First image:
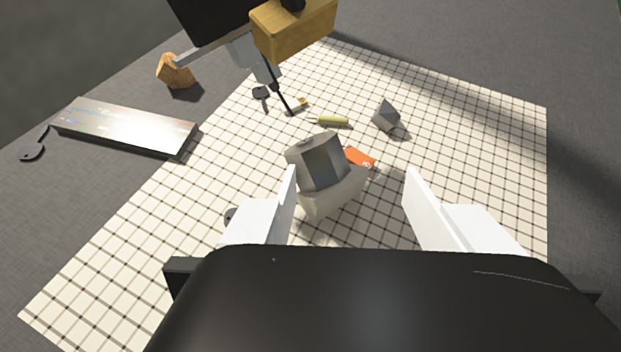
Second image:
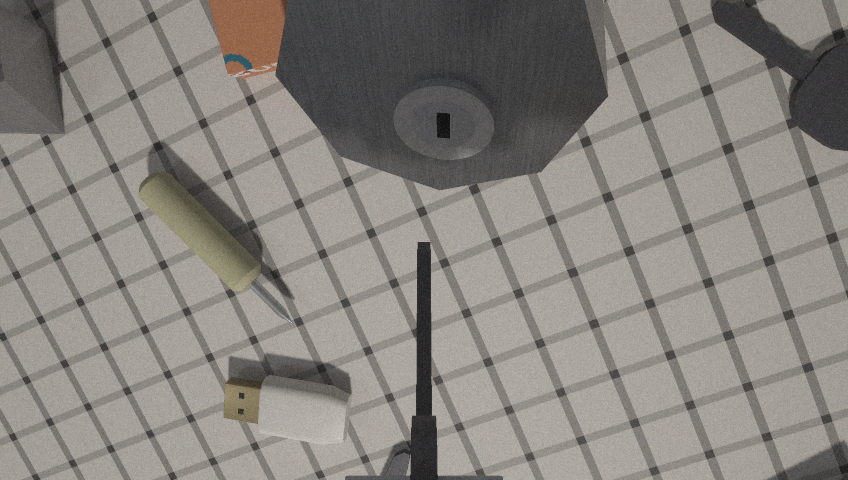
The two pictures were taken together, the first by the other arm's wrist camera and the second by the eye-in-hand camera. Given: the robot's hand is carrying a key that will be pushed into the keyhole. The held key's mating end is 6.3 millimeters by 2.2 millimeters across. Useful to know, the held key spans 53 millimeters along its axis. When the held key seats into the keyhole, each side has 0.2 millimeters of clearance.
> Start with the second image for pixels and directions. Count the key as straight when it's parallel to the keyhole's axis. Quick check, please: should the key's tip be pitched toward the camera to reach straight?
No
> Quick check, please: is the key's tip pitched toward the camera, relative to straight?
Yes
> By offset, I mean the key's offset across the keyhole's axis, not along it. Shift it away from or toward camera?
Toward
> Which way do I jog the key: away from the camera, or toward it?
toward
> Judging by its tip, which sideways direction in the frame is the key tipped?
Left
